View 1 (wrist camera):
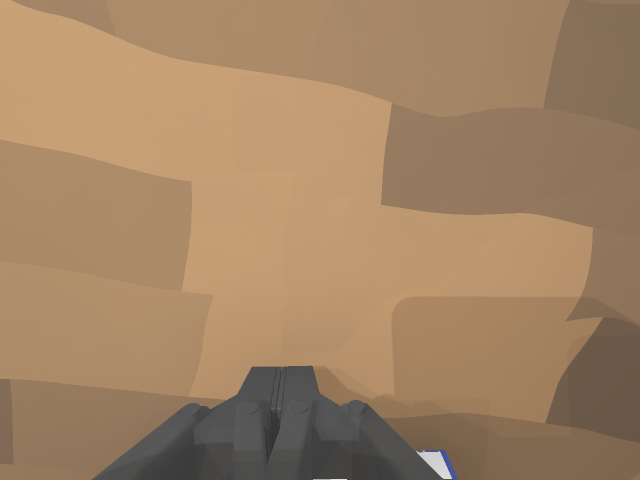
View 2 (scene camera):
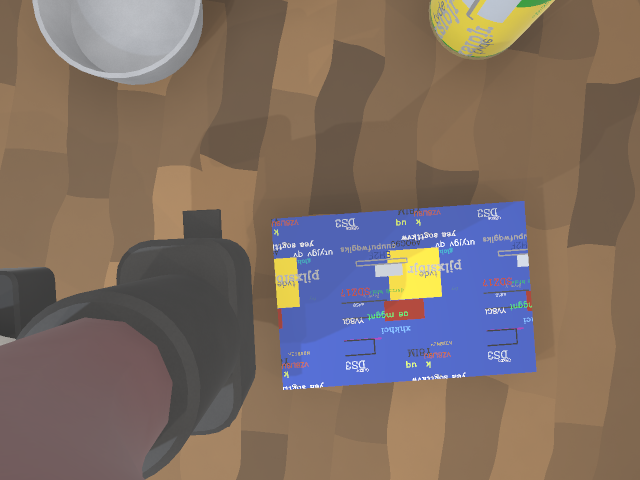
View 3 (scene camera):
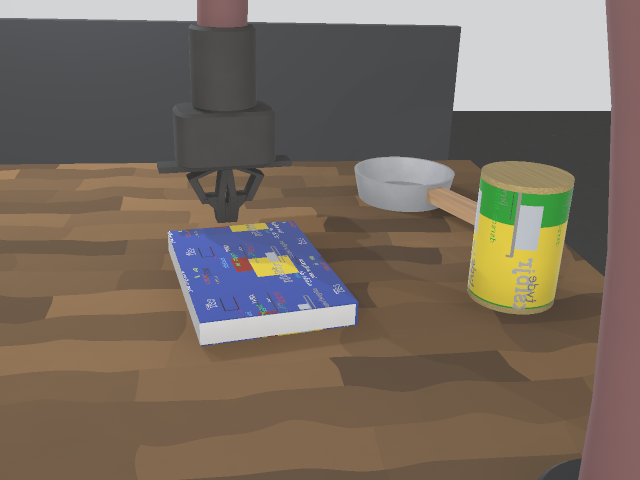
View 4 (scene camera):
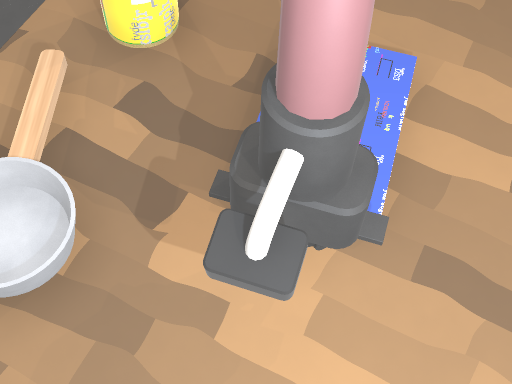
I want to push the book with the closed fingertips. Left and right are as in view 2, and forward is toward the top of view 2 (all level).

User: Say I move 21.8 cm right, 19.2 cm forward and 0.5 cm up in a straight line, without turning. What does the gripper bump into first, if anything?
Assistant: The book
